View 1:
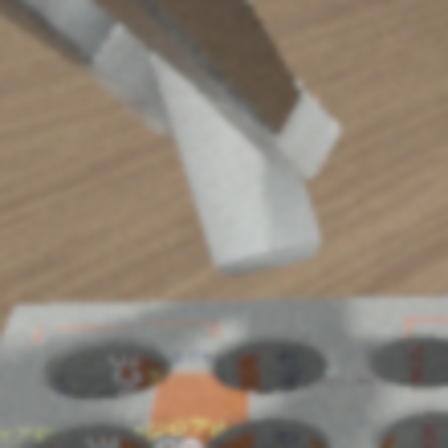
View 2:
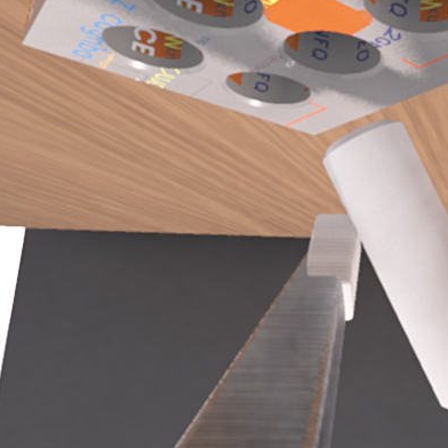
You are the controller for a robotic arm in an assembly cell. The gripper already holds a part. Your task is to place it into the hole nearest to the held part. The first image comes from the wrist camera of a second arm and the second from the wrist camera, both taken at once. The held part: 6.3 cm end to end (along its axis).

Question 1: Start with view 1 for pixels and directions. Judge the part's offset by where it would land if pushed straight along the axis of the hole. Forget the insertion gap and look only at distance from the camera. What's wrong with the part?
Too far from the camera.
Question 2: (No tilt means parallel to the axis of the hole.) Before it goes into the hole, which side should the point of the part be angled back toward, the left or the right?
It should be angled back toward the left.
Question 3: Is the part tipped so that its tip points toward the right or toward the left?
Its tip points toward the right.
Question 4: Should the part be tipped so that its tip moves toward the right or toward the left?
Its tip should move toward the left.
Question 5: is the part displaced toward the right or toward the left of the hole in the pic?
toward the right
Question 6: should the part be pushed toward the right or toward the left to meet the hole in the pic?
toward the left
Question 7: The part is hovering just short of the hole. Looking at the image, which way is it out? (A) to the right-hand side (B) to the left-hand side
A
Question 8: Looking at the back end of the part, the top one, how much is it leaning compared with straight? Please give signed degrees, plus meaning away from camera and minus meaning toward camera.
+29°
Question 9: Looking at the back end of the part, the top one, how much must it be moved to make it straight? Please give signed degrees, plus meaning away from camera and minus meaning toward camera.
-29°
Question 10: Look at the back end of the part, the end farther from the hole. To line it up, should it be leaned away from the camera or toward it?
Toward it
